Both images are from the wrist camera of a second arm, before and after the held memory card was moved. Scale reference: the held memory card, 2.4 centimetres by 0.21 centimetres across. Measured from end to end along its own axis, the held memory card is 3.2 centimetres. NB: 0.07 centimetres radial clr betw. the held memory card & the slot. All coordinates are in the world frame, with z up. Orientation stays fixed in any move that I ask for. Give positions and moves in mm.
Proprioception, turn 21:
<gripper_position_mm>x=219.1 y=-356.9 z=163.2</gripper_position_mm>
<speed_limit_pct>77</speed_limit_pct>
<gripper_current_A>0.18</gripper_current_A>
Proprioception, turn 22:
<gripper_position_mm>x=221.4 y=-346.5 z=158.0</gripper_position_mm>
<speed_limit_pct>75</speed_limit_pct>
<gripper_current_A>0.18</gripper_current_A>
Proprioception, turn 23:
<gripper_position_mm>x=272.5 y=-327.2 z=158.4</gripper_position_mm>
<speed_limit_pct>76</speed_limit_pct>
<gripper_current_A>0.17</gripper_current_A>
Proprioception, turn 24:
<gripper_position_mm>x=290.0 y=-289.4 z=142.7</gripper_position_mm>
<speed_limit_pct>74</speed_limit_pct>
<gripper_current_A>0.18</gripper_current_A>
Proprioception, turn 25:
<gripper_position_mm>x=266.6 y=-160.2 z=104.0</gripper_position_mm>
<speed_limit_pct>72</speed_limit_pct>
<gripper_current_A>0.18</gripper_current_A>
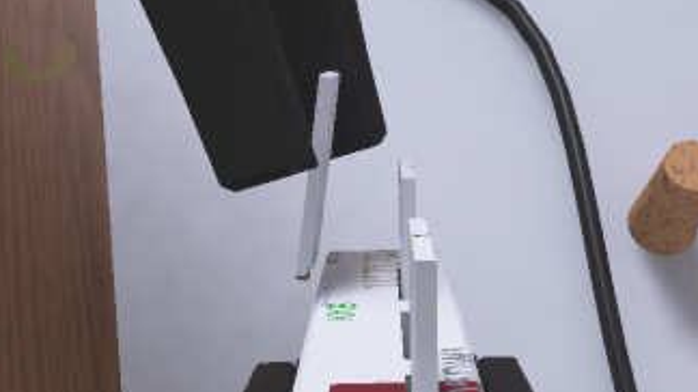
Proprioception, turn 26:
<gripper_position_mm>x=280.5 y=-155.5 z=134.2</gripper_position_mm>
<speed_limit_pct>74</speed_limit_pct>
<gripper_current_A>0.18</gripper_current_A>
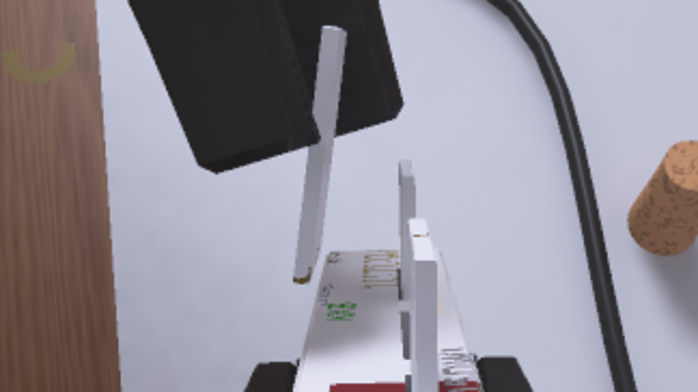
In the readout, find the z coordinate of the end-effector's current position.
134.2
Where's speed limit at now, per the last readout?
74%
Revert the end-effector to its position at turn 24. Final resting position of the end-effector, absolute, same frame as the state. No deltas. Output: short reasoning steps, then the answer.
Now at x=280.5 y=-155.5 z=134.2
Move by x=9.5 y=-133.9 z=8.5
x: 280.5 + 9.5 = 290.0
y: -155.5 - 133.9 = -289.4
z: 134.2 + 8.5 = 142.7
=> x=290.0 y=-289.4 z=142.7
